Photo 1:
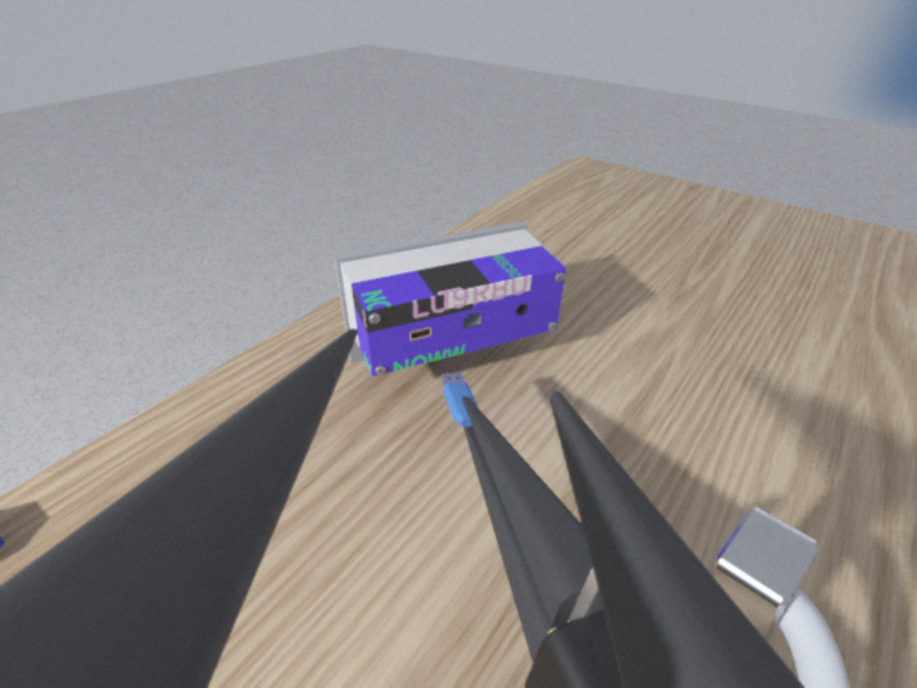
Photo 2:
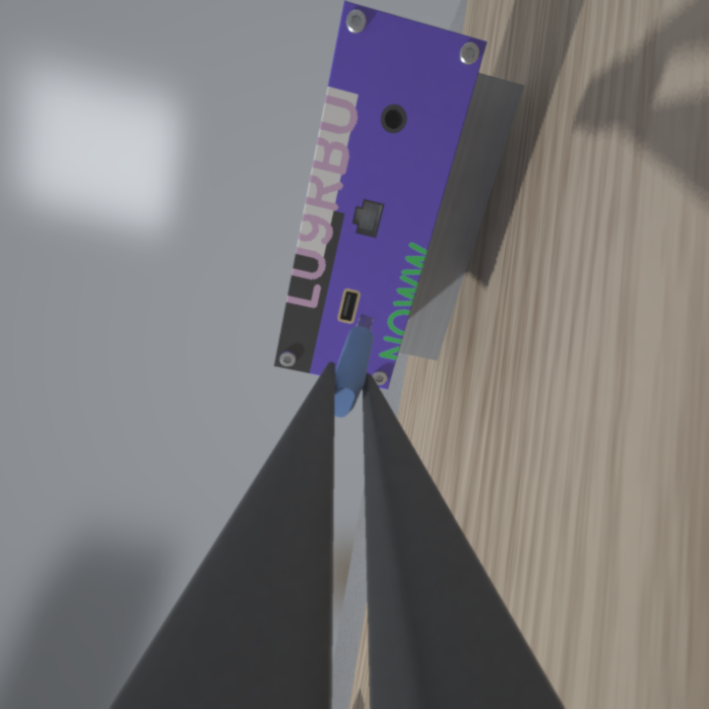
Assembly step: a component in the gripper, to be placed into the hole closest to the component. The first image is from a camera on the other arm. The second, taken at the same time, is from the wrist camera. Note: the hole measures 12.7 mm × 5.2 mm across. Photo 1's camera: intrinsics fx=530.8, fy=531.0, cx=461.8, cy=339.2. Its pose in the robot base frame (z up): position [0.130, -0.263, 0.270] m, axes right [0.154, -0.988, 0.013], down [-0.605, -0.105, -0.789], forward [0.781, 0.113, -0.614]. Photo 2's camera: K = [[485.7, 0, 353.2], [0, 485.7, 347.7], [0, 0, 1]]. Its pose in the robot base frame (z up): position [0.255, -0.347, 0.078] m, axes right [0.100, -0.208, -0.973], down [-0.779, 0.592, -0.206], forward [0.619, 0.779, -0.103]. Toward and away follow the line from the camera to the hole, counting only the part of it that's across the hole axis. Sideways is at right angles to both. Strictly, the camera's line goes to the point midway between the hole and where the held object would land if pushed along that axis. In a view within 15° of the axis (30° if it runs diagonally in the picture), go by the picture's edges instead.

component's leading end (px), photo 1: (451, 376)
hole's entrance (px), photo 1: (420, 333)
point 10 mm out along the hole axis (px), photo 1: (425, 342)
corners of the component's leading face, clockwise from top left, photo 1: (441, 373), (461, 372), (460, 378), (441, 380)
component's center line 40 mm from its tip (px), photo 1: (467, 418)
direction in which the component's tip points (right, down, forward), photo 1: [-0.24, -0.50, 0.83]
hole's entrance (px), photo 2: (348, 306)
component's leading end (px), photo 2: (361, 330)
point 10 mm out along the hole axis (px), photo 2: (349, 313)
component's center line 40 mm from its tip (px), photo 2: (344, 395)
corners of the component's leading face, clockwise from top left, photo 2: (361, 312), (373, 317), (362, 347), (349, 342)
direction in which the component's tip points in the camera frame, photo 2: [0.13, -0.46, 0.88]
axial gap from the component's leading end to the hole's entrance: 42.3 mm
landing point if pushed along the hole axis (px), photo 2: (357, 298)
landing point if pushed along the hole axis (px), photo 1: (426, 335)
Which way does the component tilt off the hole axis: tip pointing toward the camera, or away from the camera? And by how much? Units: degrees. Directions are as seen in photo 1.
away, 10 degrees
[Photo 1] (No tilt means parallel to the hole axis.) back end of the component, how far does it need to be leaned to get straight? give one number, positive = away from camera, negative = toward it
+10°
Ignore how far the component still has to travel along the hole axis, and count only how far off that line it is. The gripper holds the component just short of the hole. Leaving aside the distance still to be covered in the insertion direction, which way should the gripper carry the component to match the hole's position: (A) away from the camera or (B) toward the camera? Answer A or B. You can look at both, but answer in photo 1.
B
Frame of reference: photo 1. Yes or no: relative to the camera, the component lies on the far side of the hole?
Yes
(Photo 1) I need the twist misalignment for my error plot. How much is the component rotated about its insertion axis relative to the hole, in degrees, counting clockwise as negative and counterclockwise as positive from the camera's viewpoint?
-6°
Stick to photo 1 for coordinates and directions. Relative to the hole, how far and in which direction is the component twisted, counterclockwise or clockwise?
It's twisted 6° clockwise.
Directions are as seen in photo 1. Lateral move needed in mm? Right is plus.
-2.8 mm
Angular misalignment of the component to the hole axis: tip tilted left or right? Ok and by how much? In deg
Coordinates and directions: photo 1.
right, 6 degrees
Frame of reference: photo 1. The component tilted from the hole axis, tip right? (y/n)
yes
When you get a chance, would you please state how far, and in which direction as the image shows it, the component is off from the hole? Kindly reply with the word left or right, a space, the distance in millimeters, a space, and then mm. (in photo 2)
right 4.0 mm
